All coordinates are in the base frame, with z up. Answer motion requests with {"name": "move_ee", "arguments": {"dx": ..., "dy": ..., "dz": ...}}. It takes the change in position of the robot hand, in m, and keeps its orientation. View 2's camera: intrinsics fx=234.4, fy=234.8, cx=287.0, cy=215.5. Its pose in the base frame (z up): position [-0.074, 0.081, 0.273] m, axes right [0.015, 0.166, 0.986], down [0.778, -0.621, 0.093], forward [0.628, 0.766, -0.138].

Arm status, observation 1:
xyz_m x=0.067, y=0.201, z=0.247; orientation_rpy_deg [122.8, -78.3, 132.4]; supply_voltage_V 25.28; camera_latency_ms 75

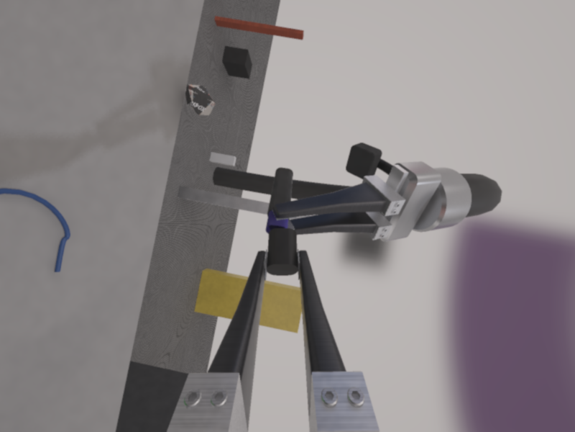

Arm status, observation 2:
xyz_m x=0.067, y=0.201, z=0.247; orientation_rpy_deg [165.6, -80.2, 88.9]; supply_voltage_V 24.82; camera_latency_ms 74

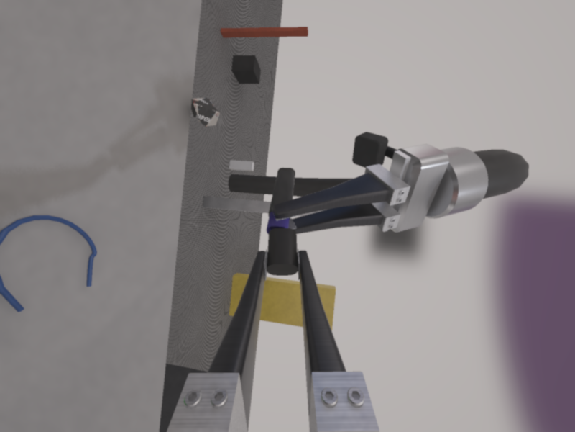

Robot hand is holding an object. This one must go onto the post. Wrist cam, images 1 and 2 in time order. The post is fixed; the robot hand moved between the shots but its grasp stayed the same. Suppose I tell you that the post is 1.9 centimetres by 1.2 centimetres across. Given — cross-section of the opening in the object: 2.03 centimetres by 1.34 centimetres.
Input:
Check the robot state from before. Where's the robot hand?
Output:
x=0.067, y=0.201, z=0.247

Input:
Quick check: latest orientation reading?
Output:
[165.6, -80.2, 88.9]

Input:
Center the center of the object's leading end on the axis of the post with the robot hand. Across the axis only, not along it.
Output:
{"name": "move_ee", "arguments": {"dx": 0.003, "dy": -0.001, "dz": -0.006}}
